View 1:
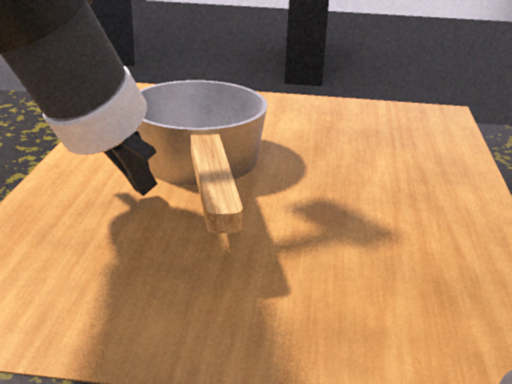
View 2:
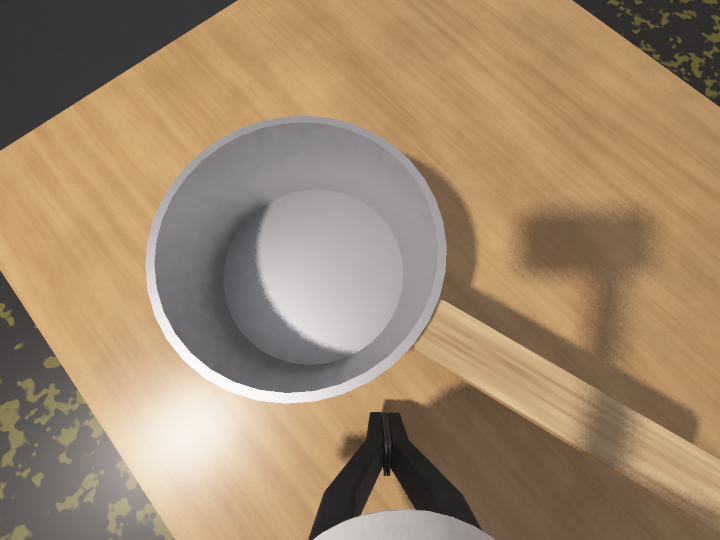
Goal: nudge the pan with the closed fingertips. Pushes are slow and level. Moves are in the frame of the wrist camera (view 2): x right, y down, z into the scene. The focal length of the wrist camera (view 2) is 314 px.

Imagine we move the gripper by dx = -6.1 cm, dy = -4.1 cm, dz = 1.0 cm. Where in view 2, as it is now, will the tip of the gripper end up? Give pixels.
[262, 335]

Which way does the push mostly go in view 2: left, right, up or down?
left

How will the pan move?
It slides, and turns clockwise by about 35° (seen from above).
